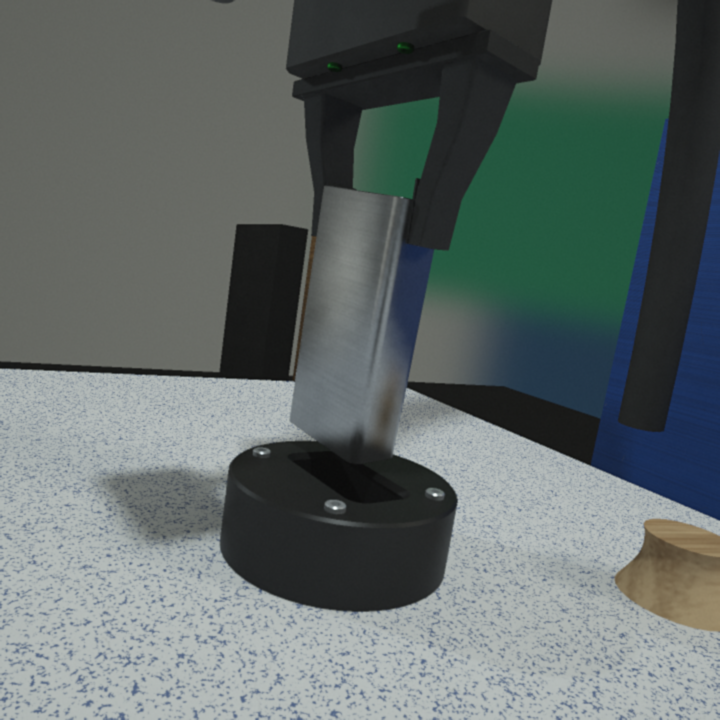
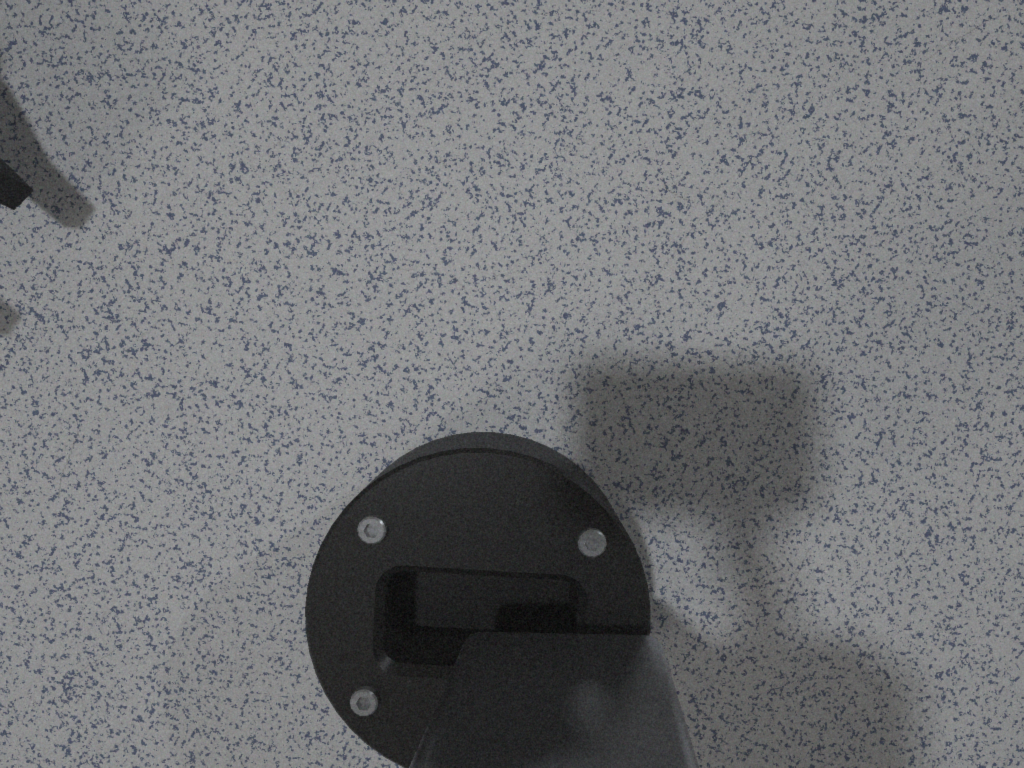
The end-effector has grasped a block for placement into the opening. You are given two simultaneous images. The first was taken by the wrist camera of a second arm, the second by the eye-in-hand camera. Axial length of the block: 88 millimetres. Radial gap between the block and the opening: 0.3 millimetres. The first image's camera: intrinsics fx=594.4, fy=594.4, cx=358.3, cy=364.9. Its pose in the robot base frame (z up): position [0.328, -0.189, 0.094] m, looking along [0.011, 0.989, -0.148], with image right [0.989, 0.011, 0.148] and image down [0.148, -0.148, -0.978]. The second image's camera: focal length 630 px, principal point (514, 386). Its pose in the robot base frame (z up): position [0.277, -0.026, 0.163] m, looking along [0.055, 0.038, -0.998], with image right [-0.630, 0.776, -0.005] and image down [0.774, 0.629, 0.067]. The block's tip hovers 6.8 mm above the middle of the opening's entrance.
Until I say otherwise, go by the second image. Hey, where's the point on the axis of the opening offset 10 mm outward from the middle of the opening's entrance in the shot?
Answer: (476, 647)
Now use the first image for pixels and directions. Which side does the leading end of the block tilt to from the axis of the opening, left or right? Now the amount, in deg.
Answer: left, 1 deg
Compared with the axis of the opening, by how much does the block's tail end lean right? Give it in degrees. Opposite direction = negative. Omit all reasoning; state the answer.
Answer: 1
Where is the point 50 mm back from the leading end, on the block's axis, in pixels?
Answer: (361, 306)
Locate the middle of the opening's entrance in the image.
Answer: (346, 474)
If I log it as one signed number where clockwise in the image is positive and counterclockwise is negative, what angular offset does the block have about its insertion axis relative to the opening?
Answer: -5°
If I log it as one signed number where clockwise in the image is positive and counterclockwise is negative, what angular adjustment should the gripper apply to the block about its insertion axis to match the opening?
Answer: 5°
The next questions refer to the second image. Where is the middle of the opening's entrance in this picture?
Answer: (479, 625)
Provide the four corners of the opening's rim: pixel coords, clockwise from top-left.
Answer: (384, 573), (580, 584), (573, 677), (380, 666)
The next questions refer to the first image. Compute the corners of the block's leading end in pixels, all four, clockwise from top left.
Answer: (285, 419), (327, 414), (397, 457), (352, 466)
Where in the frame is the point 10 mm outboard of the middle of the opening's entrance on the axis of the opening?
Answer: (350, 446)
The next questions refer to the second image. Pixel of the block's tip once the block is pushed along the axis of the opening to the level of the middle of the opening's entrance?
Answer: (560, 664)
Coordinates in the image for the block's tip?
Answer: (562, 681)
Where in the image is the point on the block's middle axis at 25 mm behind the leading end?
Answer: (558, 750)
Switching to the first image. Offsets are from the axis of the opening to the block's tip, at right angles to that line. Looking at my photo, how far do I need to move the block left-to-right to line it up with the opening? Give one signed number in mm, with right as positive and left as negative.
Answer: +5 mm
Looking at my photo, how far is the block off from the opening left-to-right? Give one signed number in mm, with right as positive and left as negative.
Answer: -5 mm
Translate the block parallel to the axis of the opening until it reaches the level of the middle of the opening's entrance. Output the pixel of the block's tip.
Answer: (336, 455)
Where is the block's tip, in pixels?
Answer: (338, 437)
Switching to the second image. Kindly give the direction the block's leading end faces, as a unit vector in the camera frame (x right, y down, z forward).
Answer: [0.11, -0.02, 0.99]
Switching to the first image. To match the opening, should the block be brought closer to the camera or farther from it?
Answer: Closer
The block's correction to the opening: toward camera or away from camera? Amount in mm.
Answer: Toward camera, 20 mm.
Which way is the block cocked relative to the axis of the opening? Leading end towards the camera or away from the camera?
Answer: away
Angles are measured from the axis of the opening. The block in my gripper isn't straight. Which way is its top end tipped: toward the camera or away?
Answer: Toward the camera.
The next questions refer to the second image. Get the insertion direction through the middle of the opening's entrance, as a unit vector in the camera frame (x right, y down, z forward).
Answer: [0.00, -0.07, 1.00]
